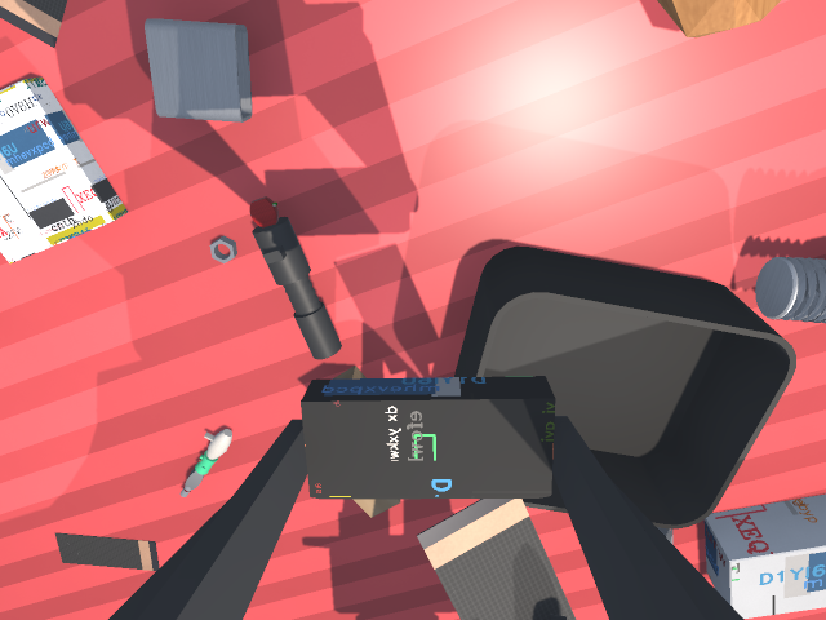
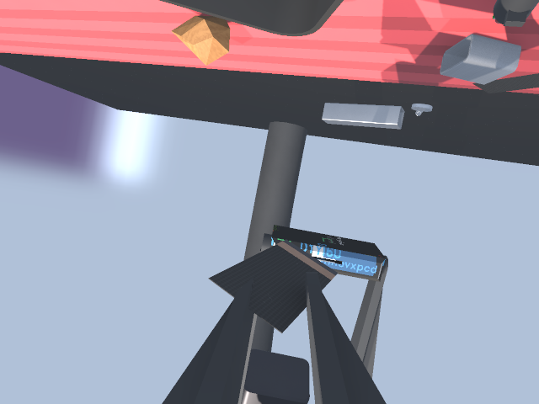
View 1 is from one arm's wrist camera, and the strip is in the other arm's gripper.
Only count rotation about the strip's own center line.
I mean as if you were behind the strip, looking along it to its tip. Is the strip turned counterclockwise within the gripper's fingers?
no
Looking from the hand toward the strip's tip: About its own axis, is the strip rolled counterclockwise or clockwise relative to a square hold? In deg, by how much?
29° clockwise
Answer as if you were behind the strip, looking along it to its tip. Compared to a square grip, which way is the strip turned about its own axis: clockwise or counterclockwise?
clockwise
